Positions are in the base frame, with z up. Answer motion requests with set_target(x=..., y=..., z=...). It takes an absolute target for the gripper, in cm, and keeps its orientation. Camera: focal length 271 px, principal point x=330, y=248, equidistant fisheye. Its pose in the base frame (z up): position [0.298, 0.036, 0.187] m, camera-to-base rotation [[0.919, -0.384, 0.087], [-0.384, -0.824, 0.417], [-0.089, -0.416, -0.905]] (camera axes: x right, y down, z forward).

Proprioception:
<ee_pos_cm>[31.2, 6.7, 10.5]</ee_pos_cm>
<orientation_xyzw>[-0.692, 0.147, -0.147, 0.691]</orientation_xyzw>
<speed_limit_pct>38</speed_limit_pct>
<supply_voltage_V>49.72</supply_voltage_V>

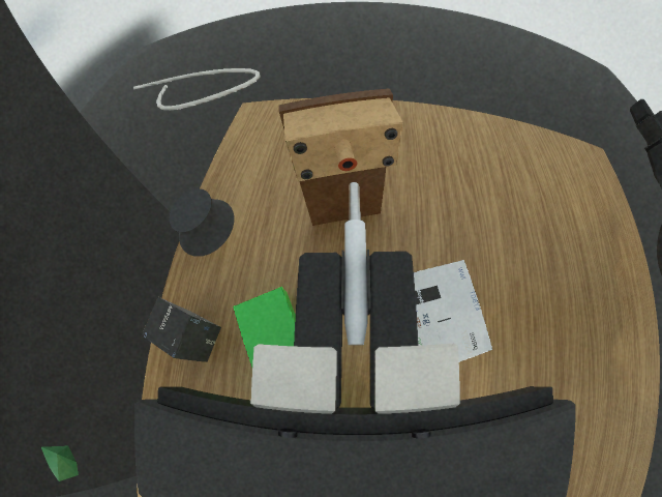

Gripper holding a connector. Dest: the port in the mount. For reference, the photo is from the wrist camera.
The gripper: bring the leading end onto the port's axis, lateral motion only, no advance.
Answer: set_target(x=31.2, y=6.7, z=10.2)
